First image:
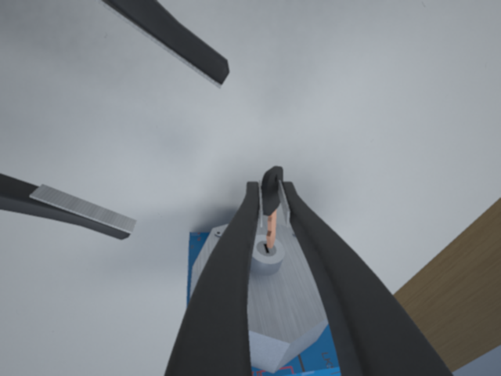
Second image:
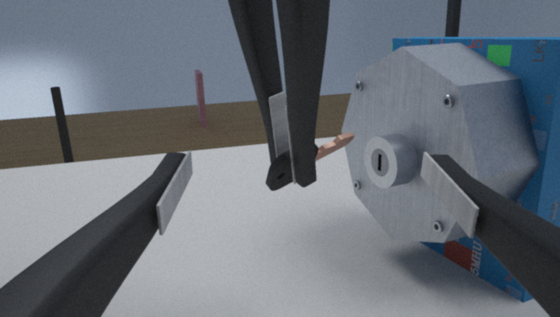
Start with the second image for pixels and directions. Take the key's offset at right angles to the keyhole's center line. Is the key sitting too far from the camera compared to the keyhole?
No
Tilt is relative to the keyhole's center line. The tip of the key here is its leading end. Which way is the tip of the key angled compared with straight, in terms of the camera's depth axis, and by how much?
Away from the camera, 4°
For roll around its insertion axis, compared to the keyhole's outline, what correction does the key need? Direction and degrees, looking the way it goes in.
Counterclockwise 38°
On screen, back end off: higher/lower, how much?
Lower, 15°
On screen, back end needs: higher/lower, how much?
Higher, 15°
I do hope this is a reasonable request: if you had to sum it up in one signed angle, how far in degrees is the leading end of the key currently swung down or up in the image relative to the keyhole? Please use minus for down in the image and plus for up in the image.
+15°
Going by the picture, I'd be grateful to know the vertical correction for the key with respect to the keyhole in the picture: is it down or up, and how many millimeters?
Down, 15.5 mm
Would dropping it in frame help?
Yes
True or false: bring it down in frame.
True
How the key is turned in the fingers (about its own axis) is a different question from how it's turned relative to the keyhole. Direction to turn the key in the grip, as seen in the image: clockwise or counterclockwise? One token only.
counterclockwise
